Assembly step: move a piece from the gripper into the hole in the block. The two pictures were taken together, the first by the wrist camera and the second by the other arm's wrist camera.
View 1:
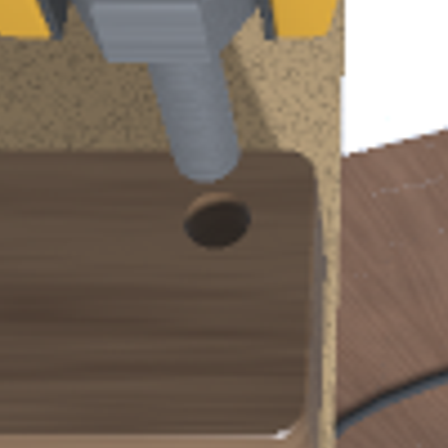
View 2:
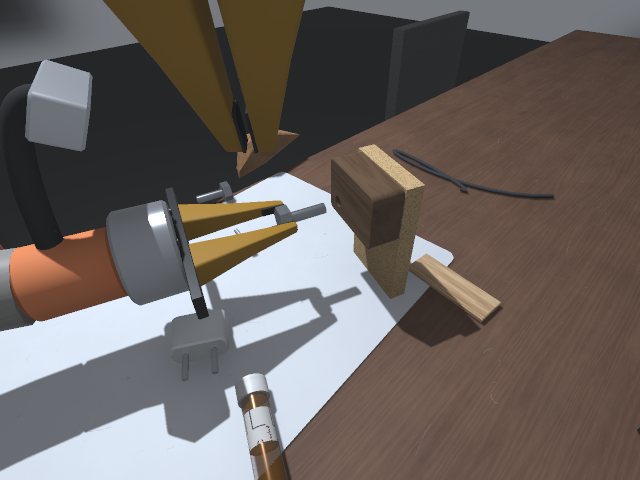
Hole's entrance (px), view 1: (217, 220)
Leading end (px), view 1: (207, 154)
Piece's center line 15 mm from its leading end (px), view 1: (188, 76)
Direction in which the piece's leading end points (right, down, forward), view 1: [0.00, 0.48, 0.88]
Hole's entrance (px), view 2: (338, 201)
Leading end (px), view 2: (324, 207)
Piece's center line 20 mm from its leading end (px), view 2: (299, 215)
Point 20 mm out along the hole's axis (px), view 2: (313, 208)
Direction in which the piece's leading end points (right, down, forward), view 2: [0.91, -0.30, 0.30]
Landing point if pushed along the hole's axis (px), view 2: (337, 204)
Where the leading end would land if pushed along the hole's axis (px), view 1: (219, 204)

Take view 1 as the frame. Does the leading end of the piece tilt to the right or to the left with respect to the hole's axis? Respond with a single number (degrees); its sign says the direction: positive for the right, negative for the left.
0

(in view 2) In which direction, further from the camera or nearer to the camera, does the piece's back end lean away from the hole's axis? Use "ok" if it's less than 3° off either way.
ok
